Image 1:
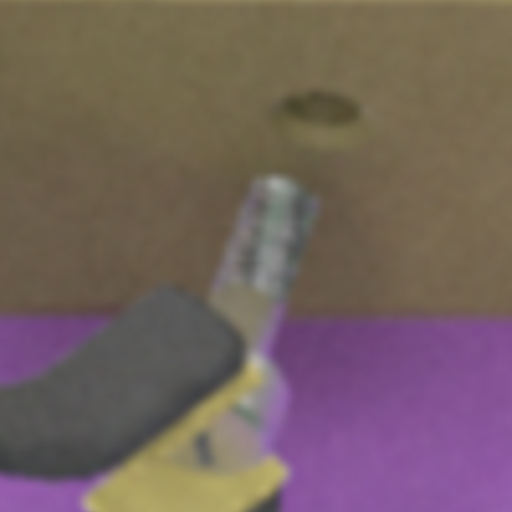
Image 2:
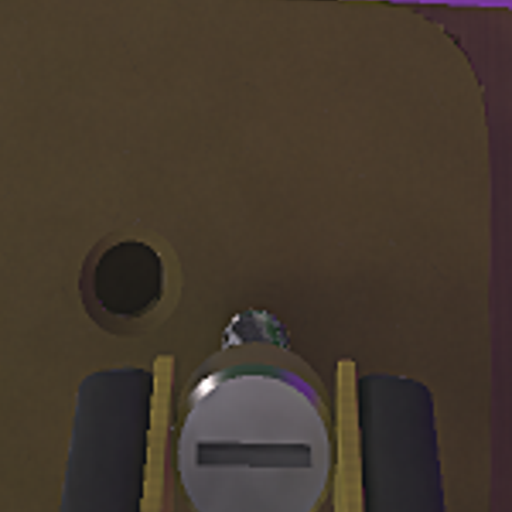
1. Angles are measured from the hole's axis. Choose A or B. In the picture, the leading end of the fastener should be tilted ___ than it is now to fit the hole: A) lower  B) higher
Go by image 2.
A
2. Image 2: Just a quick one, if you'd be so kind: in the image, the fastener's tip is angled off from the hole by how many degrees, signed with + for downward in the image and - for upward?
-7°
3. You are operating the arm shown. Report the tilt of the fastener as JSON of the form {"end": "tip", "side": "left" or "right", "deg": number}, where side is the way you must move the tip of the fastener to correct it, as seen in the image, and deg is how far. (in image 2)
{"end": "tip", "side": "left", "deg": 11}
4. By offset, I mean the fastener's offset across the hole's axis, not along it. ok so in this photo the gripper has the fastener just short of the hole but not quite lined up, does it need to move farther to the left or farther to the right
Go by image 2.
farther to the left
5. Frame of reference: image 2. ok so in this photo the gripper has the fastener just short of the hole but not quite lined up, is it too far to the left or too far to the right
too far to the right
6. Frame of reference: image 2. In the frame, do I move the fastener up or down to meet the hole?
up
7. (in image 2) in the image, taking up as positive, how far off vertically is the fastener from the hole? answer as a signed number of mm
-7 mm
